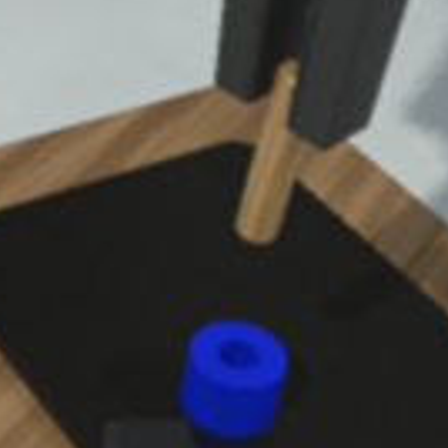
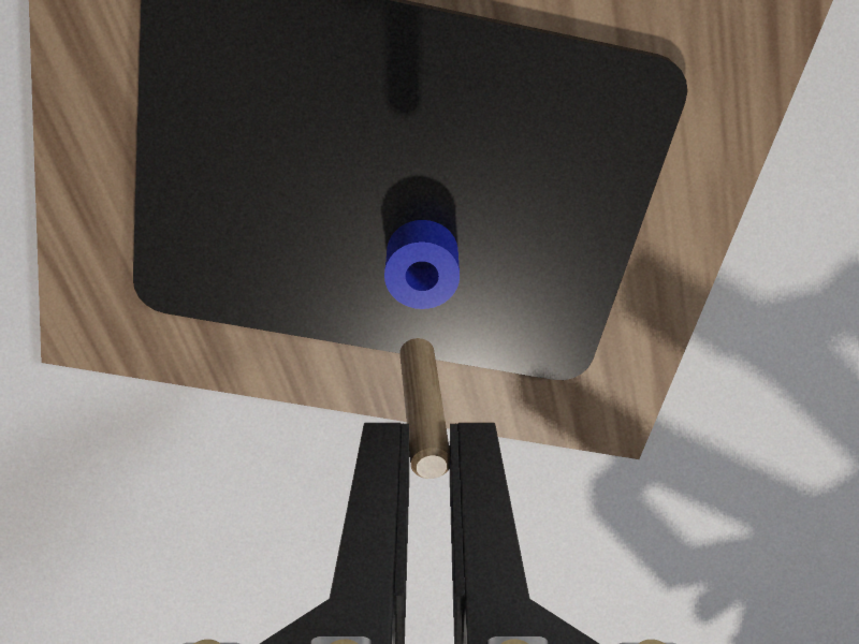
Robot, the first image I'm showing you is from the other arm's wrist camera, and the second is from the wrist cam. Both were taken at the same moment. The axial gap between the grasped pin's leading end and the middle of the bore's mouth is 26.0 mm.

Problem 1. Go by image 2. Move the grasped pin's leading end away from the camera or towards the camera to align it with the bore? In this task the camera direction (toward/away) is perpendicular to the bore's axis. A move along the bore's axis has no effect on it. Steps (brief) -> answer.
Image 2: leading end at [416, 350], bore at [422, 276]
Image 1: leading end at [255, 231], bore at [238, 354]
Let g be the gap along the axis, d the offset away from image 2's camera, and s the offset to the right in image 2
s ≈ -0.8 mm
In image 2 it looks 13.4 mm out along the axis: 0.46 g + 0.89 d = 13.4
In image 1 it looks 18.7 mm out along the axis: 0.74 g - 0.55 d - 0.38 s = 18.7
Solving: g = 26.0 mm, d = 1.6 mm
Final answer: towards
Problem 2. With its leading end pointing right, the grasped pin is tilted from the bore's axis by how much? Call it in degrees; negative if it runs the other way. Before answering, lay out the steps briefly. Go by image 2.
Leading end at [416, 350]
30 mm back along its center line: [431, 462]
If it were straight, that would be at [414, 456]
The difference has a component of 17.0 px right
At about 6.59 px/mm, that's 17.0 / 6.59 = 2.6 mm
Its back end leans asin(2.6 / 30) = 5° that way, so its leading end points left
Final answer: -5
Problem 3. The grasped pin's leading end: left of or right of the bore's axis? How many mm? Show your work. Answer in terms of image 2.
Leading end at [416, 350], bore at [422, 276]
Gap along the axis ≈ 26.0 mm
Pushed straight in, it lands at [418, 282]
Its miss has a component of 3.7 px left
Scale that way ≈ 4.82 px/mm
Offset = 3.7 / 4.82 = 0.8 mm
Final answer: 0.8 mm left
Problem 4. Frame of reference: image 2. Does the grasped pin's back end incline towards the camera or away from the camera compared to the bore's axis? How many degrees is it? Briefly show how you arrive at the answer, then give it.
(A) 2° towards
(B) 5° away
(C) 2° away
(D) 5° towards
If it were straight, the grasped pin would be seen about 33° from end-on
It's seen about 35° from end-on
Its back end leans 35 - 33 = 2° away from the camera, so its leading end points towards the camera
Final answer: C
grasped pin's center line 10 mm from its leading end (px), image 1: [269, 183]
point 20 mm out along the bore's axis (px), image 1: [259, 260]
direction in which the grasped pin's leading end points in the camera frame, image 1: [-0.08, 0.71, 0.70]
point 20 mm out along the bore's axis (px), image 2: [421, 325]
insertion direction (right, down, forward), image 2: [0.00, -0.51, 0.86]
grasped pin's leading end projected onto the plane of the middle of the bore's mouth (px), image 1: [228, 355]
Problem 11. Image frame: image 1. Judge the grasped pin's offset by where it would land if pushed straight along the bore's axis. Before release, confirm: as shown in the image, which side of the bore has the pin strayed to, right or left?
Left
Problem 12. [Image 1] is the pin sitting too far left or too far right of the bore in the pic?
too far left
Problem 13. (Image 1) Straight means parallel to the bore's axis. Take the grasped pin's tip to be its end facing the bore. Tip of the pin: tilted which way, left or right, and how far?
3° to the left
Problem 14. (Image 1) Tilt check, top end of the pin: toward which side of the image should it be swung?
Left
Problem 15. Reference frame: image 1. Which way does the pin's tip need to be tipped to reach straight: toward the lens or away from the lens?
Toward the lens, by 5°.
